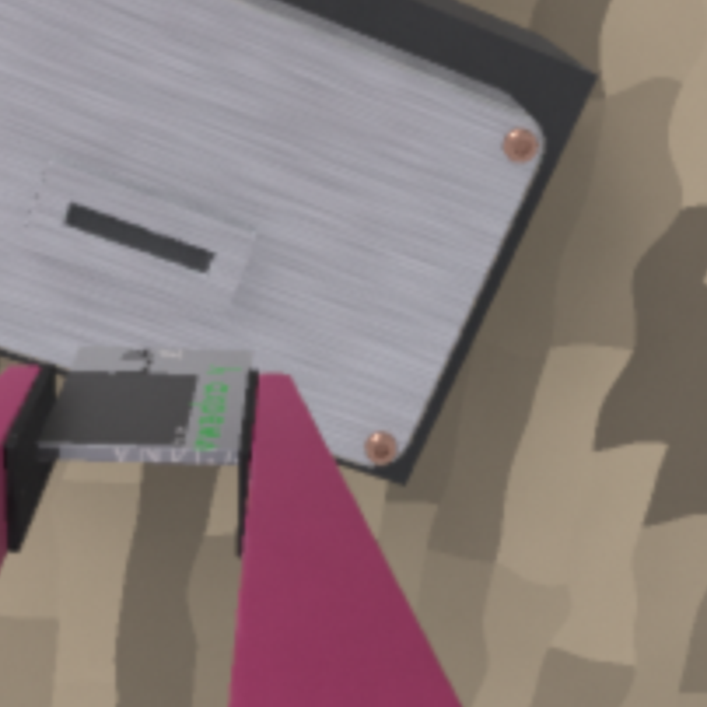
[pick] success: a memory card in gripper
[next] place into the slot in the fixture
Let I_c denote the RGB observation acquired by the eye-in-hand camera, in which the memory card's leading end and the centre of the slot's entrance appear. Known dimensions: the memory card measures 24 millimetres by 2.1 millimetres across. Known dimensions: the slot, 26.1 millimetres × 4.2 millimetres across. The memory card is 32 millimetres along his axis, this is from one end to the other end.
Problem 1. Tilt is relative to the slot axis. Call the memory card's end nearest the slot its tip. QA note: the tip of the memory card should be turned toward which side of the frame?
Left
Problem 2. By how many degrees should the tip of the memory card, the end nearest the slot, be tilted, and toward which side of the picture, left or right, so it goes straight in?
5° to the left
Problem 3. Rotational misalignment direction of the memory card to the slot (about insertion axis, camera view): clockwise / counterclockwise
counterclockwise
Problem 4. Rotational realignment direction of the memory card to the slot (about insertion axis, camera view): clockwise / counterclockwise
clockwise
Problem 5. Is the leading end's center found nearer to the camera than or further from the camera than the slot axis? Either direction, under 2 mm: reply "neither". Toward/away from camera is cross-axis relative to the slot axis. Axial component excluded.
neither
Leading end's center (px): x=166, y=354
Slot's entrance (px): x=140, y=239
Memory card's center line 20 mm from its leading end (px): x=151, y=413
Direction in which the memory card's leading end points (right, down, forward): [-0.03, -0.29, 0.96]
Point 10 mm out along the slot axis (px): x=138, y=258
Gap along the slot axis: 48 mm
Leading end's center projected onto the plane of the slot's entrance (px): x=169, y=243
